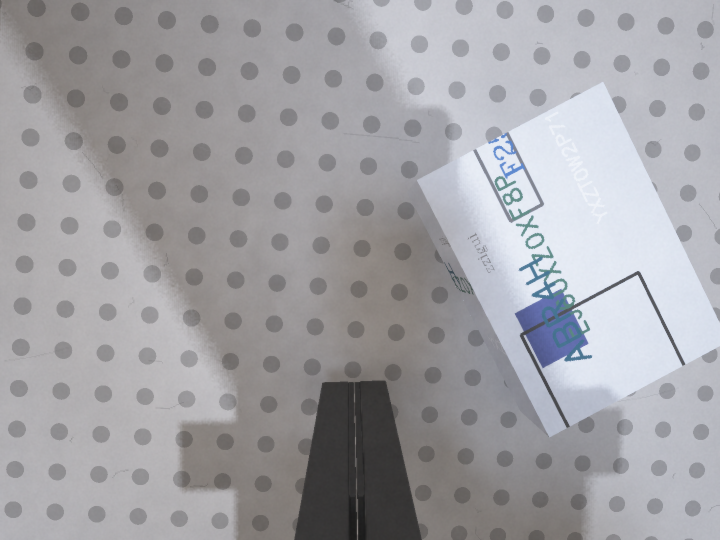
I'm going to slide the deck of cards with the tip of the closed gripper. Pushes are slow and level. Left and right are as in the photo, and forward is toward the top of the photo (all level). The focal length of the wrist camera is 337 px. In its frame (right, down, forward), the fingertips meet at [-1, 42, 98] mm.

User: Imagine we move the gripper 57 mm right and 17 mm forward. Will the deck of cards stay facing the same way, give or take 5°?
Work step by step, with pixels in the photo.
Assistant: The push goes from [354, 413] to [547, 354].
In the photo, it goes mostly right.
The center of mass is at [557, 262]. Projected to the push's height, it's at [564, 262].
The push's line passes below the center of mass.
Pushing right, below the center of mass, turns it counterclockwise.
Answer: No.
